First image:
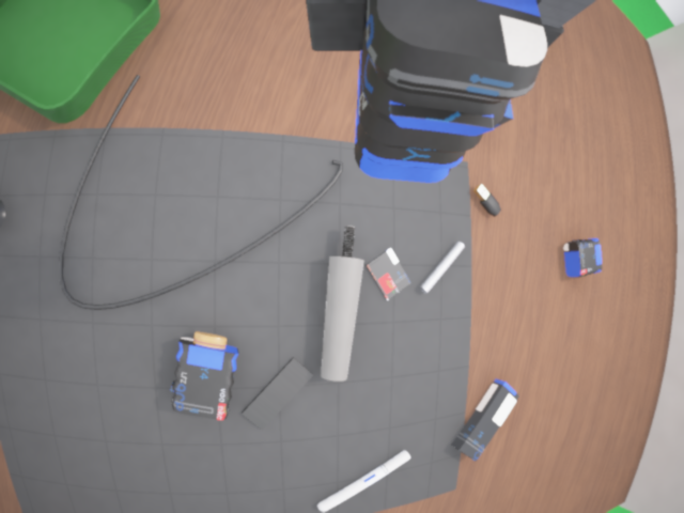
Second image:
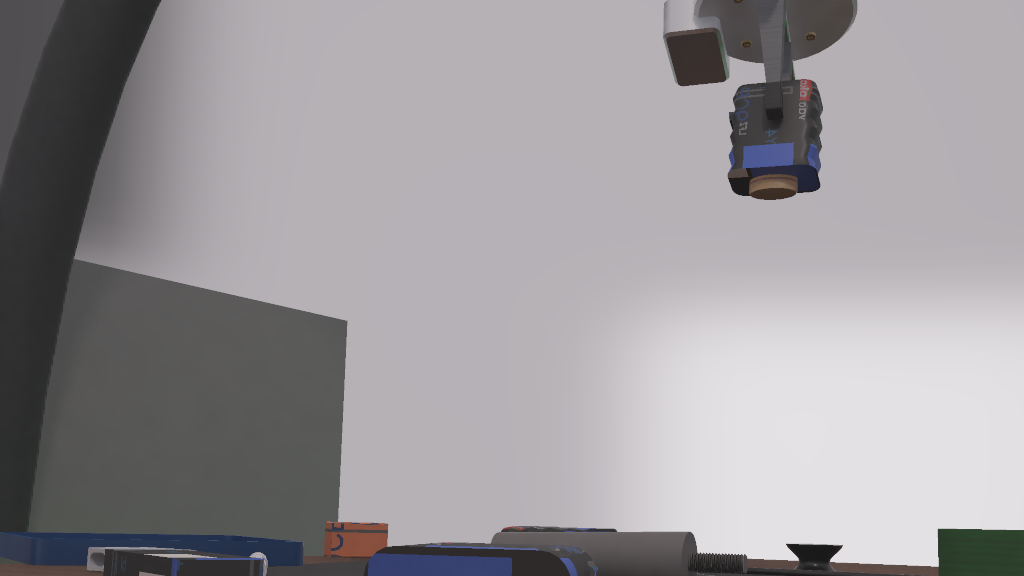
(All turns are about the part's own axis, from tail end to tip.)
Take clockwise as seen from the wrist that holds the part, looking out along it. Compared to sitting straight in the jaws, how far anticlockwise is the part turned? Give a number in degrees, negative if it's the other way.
-4

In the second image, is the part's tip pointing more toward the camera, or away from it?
toward
